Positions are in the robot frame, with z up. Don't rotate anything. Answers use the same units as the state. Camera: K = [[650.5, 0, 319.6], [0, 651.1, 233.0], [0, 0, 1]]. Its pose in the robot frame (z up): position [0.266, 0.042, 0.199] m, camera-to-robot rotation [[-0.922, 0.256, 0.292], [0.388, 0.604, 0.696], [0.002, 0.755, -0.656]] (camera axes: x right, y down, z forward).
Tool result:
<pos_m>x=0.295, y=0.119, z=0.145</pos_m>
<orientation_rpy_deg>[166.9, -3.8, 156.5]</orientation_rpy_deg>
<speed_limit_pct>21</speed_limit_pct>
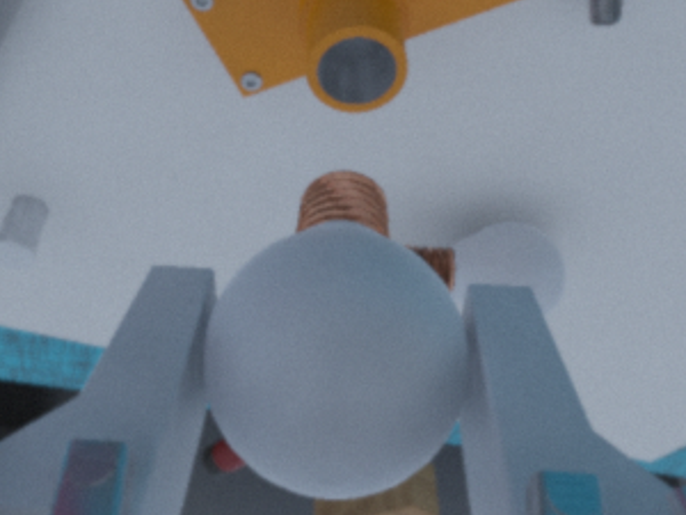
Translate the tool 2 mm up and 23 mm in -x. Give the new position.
x=0.272, y=0.119, z=0.147
